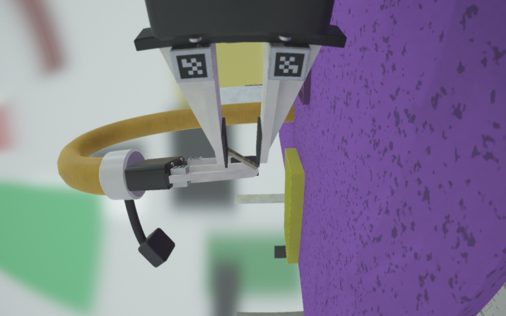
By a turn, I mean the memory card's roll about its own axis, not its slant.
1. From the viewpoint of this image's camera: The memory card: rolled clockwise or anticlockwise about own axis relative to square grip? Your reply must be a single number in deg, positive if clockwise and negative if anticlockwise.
31
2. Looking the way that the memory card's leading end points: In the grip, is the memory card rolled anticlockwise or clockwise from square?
Clockwise
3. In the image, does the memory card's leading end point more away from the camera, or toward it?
Away
